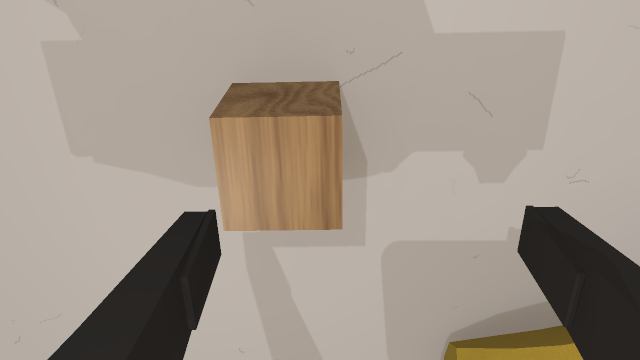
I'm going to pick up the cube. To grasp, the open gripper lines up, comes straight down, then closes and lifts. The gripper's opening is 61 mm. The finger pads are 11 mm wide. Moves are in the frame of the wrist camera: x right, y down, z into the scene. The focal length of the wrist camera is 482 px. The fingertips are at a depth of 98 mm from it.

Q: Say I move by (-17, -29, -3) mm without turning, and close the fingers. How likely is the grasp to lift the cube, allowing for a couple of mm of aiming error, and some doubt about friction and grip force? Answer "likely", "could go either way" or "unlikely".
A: could go either way
